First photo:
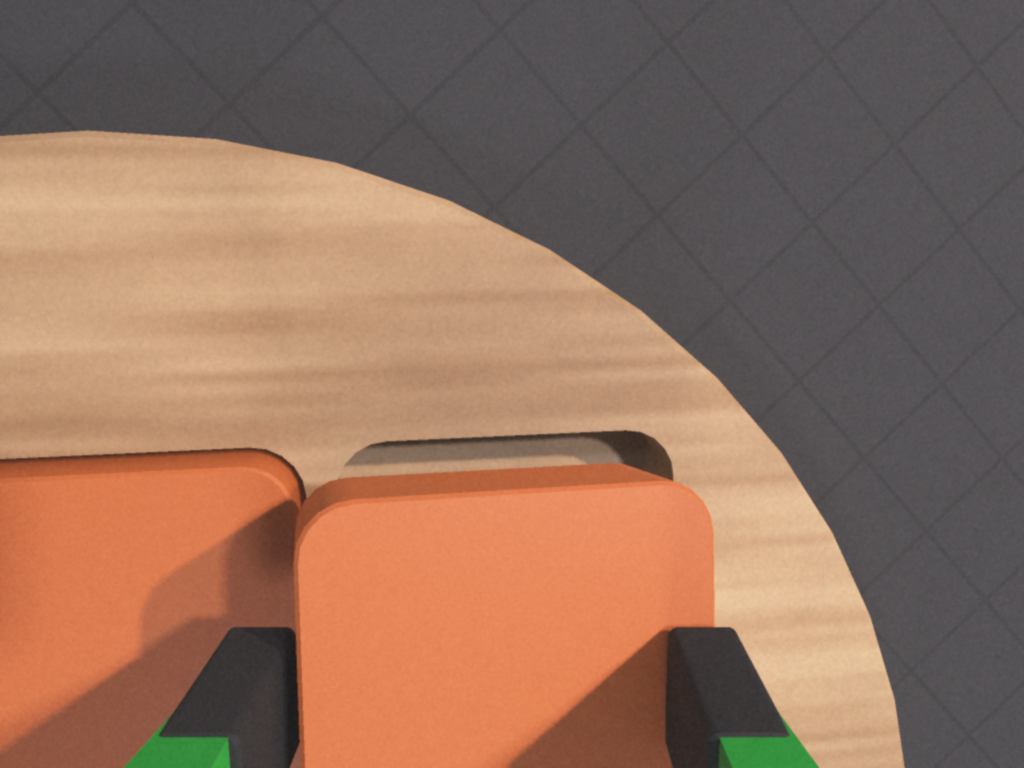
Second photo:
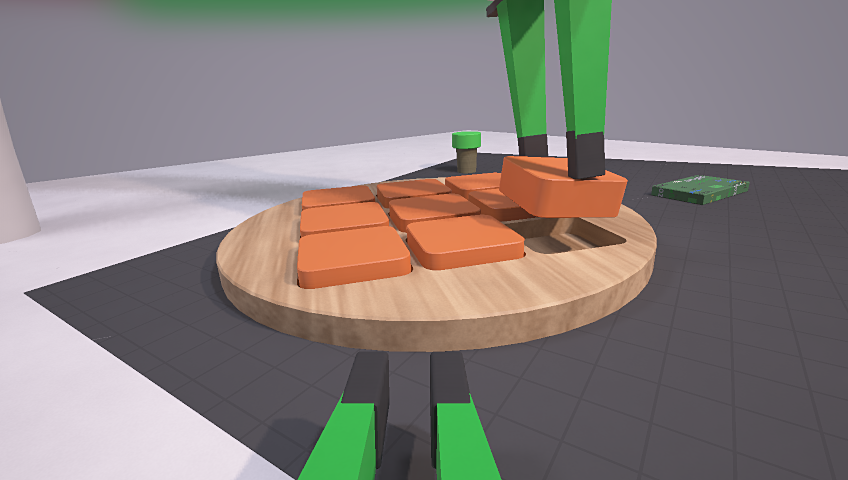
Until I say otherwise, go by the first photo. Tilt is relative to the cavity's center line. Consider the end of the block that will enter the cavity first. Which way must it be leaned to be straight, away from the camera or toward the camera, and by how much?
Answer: Toward the camera, 4.8°
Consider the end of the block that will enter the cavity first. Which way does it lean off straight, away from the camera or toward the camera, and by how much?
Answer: Away from the camera, 4.8°
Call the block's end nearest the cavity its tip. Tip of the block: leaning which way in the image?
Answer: Left
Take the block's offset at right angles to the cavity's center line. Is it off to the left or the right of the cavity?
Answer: left
